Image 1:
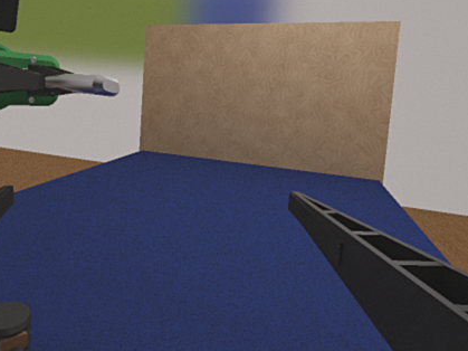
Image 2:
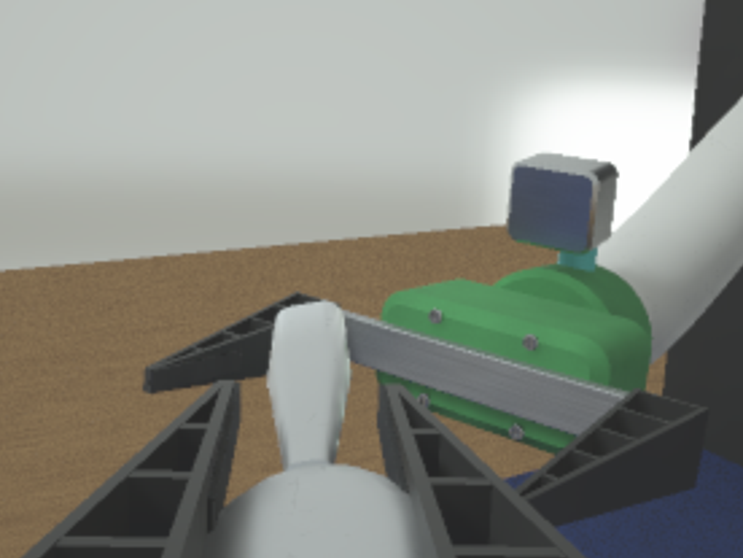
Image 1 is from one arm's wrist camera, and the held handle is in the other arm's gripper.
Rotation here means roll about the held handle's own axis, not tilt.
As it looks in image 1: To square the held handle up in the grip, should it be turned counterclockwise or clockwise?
counterclockwise
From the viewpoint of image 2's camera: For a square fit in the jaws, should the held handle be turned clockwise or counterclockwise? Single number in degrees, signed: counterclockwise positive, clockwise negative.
-11
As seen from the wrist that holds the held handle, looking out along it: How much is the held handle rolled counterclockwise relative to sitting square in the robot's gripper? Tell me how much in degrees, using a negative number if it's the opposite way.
11
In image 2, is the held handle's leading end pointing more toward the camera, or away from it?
away
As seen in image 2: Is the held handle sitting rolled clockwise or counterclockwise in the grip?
counterclockwise
